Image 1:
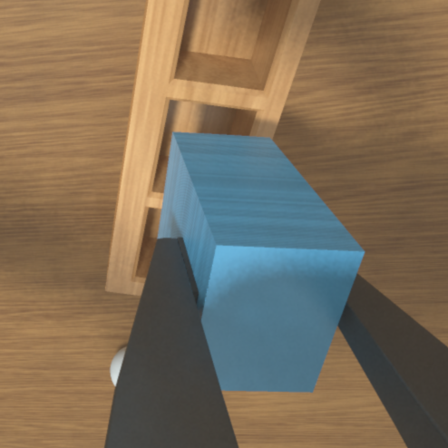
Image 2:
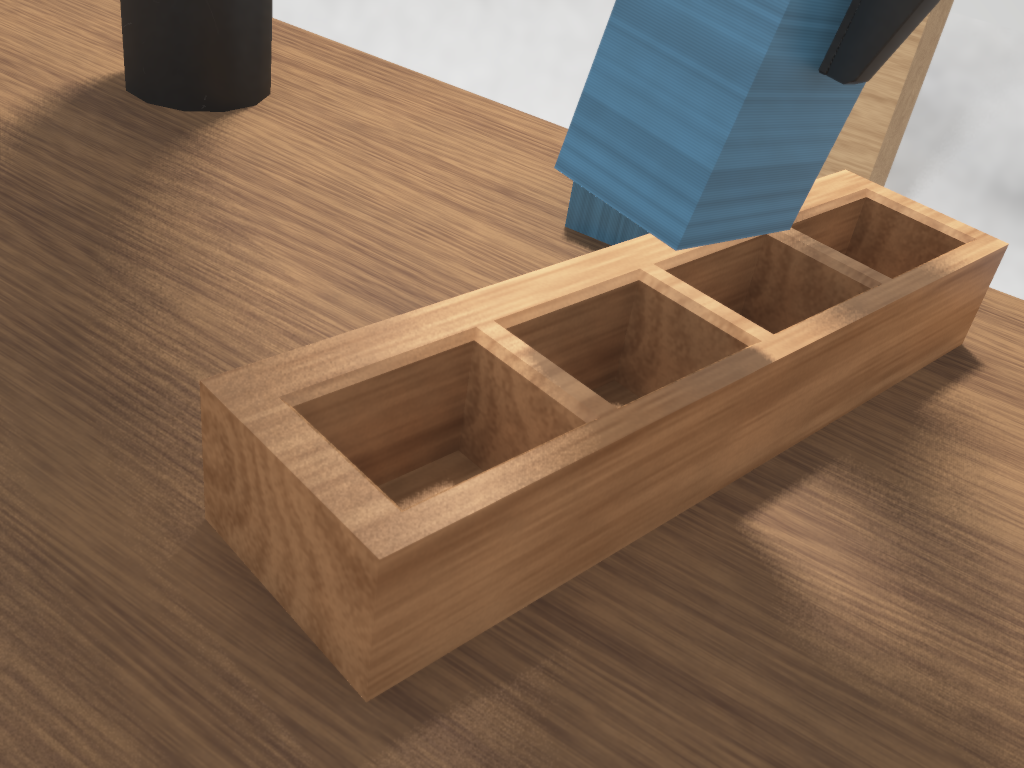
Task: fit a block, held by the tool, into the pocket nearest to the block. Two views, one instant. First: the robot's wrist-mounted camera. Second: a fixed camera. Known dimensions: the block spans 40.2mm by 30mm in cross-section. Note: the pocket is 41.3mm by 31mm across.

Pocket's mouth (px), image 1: (201, 156)
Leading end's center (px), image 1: (210, 192)
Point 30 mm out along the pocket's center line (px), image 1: (208, 207)
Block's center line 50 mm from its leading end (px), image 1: (257, 299)
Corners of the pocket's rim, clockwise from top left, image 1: (169, 101), (258, 113), (229, 204), (151, 194)
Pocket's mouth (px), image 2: (630, 331)
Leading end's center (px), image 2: (676, 200)
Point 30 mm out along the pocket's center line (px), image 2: (663, 196)
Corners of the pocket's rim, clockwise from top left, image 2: (505, 322), (640, 273), (750, 339), (618, 401)
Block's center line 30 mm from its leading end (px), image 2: (743, 47)
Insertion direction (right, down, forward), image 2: [-0.14, 0.81, 0.57]
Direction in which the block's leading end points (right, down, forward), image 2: [-0.31, 0.80, 0.52]
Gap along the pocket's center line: 28.1 mm
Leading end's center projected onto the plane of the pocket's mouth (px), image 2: (644, 324)
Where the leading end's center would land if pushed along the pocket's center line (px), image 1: (203, 146)
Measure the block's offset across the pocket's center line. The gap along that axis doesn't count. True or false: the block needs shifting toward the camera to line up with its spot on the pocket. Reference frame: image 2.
True
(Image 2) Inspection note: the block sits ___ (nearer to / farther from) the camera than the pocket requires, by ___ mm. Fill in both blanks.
Farther from, 3.9 mm
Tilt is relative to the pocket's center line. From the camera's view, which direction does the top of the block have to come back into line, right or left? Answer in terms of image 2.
Left
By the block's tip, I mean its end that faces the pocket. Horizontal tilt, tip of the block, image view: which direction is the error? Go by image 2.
Left
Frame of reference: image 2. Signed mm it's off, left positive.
-2.5 mm
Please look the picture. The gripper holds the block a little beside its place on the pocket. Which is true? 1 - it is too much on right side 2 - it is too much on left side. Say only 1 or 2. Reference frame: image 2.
1
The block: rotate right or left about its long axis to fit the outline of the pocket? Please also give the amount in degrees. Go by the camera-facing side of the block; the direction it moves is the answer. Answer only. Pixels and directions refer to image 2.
Left, 1.9°
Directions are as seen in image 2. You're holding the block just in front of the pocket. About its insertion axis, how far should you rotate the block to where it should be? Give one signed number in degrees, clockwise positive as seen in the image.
+1.9°
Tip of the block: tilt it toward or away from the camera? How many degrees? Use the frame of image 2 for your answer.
Away, 4.2°
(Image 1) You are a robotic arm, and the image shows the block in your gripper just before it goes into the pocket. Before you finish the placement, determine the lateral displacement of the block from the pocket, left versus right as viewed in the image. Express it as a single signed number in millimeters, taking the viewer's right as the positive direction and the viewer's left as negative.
+1.3 mm
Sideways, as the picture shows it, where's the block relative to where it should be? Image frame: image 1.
Too far right
